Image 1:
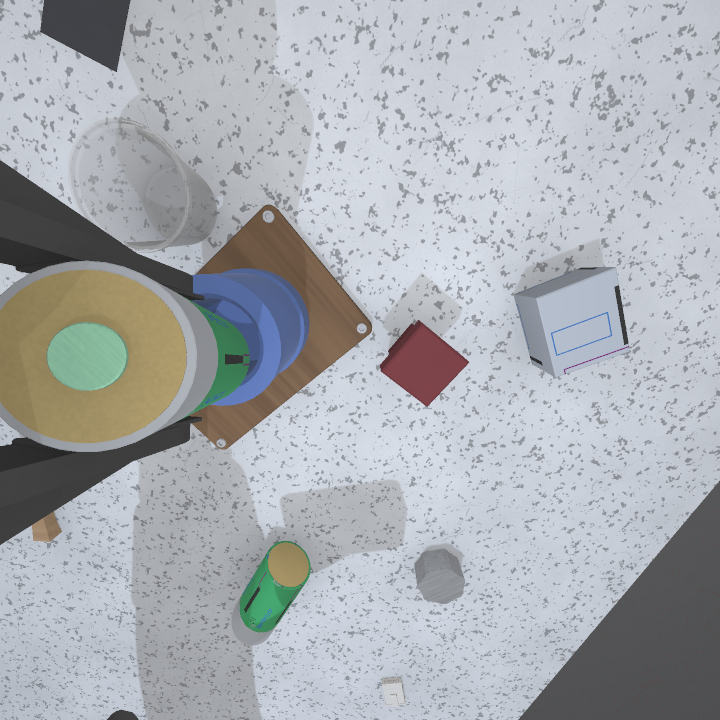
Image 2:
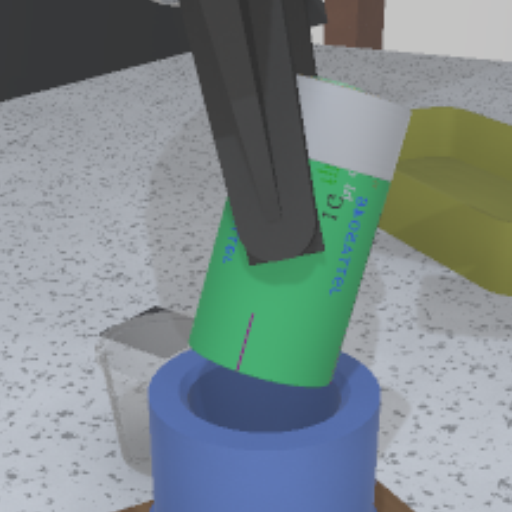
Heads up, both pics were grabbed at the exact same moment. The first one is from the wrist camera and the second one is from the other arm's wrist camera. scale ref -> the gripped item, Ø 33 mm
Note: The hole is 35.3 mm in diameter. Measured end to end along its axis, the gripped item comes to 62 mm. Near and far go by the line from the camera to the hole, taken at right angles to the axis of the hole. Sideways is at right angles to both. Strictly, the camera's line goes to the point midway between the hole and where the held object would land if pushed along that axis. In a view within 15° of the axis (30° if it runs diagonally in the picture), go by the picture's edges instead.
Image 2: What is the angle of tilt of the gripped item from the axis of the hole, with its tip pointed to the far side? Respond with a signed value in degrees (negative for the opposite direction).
-14.6
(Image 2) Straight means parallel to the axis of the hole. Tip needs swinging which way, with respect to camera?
Away from the camera.
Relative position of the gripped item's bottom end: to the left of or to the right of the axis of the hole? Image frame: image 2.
Left
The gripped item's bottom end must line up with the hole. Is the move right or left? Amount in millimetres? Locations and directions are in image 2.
Right, 1.1 mm
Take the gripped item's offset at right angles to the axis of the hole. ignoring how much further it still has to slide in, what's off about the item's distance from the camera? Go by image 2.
it's too close
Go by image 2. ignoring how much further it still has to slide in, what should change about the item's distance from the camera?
make it farther
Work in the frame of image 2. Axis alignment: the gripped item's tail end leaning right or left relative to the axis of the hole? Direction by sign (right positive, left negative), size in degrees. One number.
15.1
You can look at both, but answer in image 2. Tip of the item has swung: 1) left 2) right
1
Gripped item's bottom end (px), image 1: (202, 358)
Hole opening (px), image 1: (213, 344)
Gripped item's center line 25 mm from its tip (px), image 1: (175, 357)
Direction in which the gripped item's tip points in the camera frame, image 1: [-0.20, 0.00, 0.98]
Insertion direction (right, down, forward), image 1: [0.02, -0.29, 0.96]
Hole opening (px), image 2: (264, 387)
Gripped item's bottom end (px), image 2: (259, 361)
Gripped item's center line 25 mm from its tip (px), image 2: (290, 253)
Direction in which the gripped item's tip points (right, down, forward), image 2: [-0.27, 0.95, 0.18]
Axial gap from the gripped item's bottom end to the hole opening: 8.3 mm
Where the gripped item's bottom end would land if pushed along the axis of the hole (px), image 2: (259, 394)
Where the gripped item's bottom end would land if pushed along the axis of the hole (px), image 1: (213, 352)
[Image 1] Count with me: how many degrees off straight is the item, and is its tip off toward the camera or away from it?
18.9 degrees, away from the camera.
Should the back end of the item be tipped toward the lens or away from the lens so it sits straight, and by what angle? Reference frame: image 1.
Away from the lens, 18.9°
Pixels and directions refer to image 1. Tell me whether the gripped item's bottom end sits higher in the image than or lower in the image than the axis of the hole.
Lower
